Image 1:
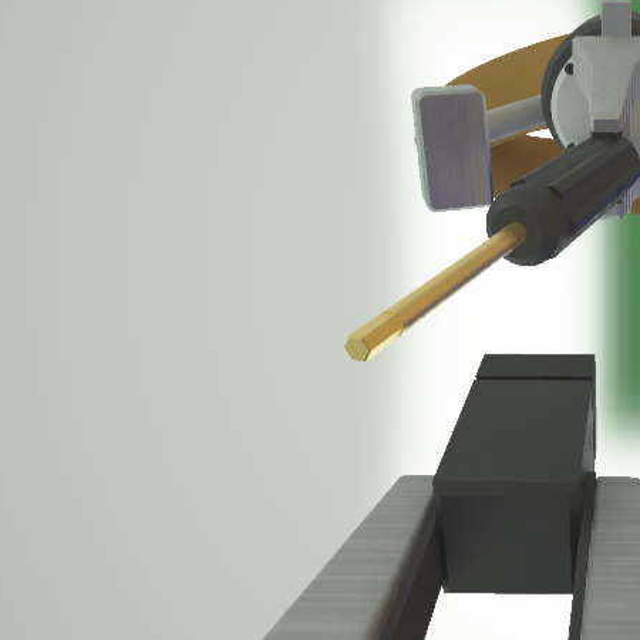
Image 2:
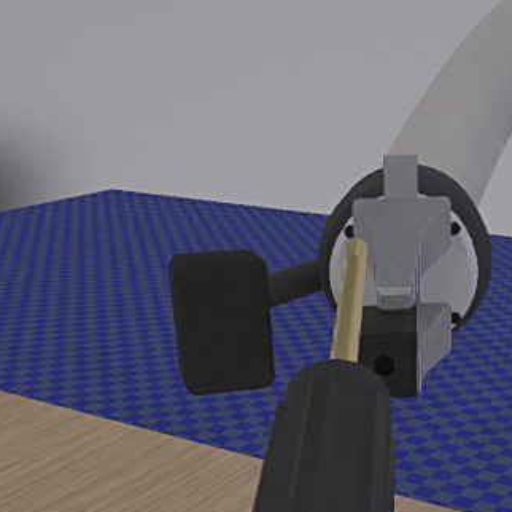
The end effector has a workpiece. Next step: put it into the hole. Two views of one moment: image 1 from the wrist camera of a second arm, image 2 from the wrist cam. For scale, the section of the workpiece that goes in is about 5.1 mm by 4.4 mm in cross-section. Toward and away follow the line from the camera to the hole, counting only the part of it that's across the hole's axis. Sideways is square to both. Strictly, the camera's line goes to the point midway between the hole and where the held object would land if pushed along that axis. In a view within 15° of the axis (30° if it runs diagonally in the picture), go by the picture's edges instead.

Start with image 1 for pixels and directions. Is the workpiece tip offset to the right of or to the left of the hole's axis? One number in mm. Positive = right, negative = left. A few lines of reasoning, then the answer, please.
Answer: Leading end at (356, 349), hole at (541, 400)
Gap along the axis ≈ 7.2 mm
Pushed straight in, it lands at (340, 370)
Its miss has a component of 194.4 px left
Scale that way ≈ 6.59 px/mm
Offset = 194.4 / 6.59 = 29.5 mm
Answer: -29.5
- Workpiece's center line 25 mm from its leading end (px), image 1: (433, 293)
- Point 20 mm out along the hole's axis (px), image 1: (555, 344)
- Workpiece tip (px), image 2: (357, 247)
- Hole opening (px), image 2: (384, 365)
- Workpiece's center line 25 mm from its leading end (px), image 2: (351, 296)
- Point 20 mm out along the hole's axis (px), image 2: (381, 389)
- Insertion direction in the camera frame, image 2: [0.04, -0.34, 0.94]
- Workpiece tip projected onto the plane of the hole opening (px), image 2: (359, 243)
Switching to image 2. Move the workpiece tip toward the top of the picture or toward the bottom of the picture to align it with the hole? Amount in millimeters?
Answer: 30.3 mm down
